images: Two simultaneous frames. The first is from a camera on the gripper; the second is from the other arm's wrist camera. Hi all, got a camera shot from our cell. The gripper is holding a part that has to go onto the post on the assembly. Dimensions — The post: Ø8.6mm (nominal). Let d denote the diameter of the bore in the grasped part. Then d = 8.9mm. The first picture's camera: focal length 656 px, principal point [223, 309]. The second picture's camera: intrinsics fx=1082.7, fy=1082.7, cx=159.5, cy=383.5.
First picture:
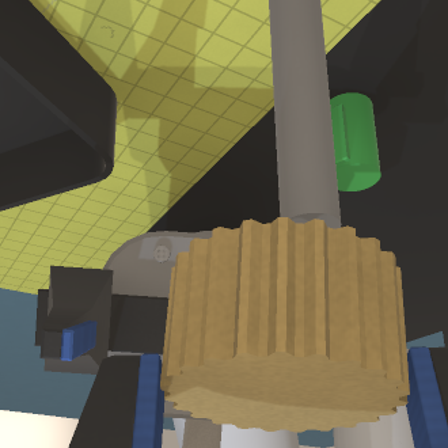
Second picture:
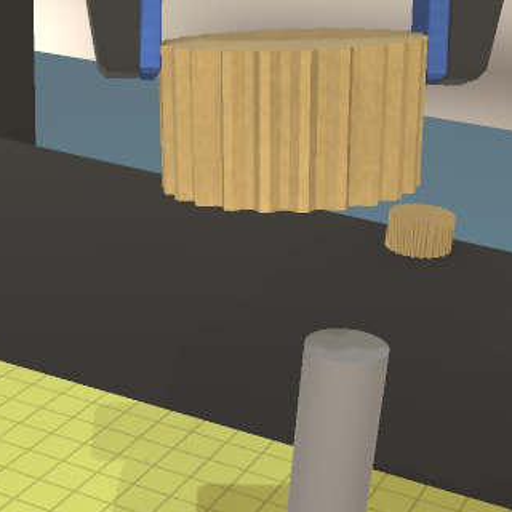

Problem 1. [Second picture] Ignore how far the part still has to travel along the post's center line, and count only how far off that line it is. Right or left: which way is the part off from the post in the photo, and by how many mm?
Left, 7.7 mm

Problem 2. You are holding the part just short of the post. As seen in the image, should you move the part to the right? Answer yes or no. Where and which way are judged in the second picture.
Yes

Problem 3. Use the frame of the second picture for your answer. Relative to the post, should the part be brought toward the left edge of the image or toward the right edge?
It should be brought toward the right edge.

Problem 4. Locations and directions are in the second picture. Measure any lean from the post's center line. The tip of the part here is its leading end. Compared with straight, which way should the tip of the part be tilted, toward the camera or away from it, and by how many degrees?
Away from the camera, 4°

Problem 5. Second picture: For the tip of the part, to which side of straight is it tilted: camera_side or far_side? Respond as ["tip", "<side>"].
["tip", "camera_side"]

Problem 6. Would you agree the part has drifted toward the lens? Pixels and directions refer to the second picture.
No

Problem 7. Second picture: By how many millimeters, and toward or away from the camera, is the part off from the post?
10.4 mm away from the camera.

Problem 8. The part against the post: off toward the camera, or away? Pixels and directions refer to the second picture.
away

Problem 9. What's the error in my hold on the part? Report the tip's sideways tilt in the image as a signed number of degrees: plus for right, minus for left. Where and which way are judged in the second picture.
5°

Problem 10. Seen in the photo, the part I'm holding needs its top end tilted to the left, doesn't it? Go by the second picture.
No
